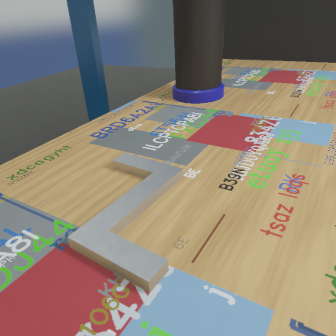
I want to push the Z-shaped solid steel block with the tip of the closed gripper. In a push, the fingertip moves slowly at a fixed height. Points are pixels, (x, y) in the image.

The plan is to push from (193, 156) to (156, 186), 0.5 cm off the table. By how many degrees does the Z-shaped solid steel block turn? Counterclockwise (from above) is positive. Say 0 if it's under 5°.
0
